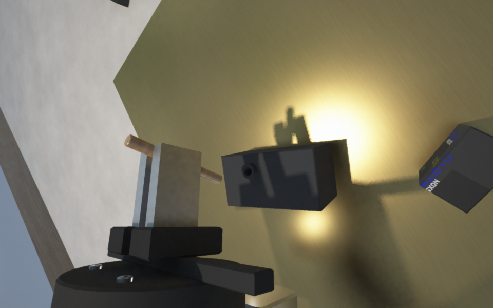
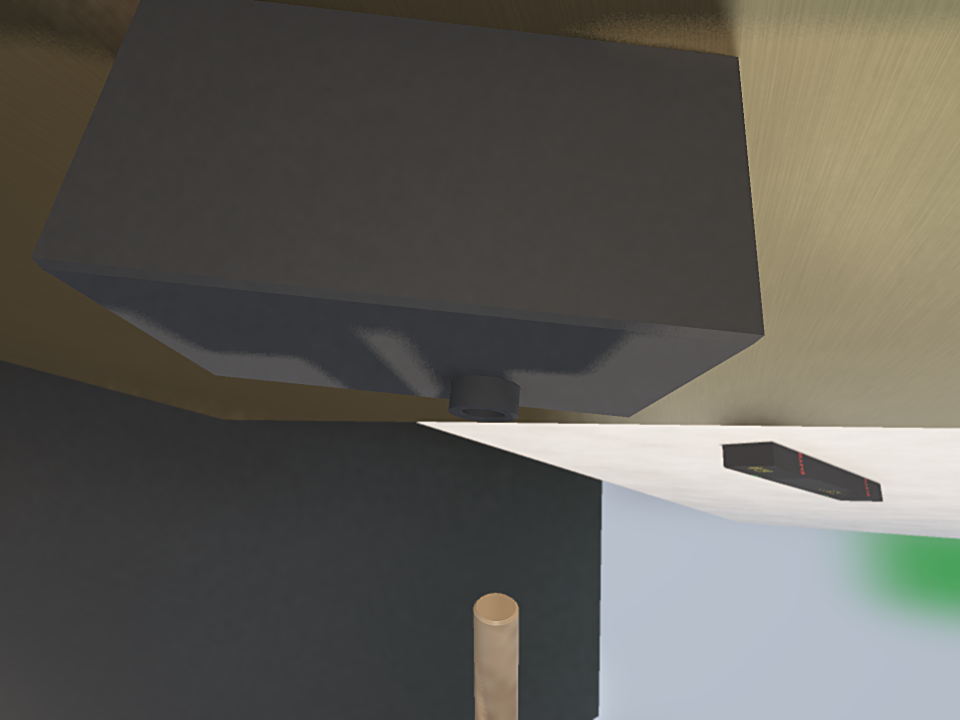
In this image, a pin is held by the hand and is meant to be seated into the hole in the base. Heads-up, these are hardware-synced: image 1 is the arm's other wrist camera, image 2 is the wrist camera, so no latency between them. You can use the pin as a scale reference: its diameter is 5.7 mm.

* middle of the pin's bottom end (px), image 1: (219, 179)
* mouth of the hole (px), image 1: (247, 171)
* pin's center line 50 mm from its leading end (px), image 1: (140, 145)
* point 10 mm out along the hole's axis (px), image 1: (238, 174)
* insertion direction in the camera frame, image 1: [0.56, -0.13, 0.82]
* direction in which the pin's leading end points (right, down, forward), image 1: [0.64, 0.38, 0.67]
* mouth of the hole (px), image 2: (483, 414)
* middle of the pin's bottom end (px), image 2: (496, 606)
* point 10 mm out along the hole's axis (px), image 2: (476, 486)
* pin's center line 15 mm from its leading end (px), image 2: (496, 704)
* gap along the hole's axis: 24.5 mm
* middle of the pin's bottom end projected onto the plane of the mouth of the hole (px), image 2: (510, 416)
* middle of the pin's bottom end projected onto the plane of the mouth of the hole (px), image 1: (243, 172)
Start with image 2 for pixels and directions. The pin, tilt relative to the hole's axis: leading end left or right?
left
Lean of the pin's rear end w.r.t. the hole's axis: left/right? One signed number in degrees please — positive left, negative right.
-5
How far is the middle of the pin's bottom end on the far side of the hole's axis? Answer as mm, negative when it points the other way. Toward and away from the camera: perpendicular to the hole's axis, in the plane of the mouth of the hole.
-0.1
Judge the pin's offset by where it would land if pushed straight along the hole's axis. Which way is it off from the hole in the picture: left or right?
Right
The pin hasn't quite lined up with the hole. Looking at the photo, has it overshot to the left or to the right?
It has overshot to the right.
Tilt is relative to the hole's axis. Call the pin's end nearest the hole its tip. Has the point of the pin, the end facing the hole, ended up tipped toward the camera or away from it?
Toward the camera
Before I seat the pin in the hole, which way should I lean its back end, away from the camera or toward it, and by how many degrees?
Toward the camera, by 31 degrees.
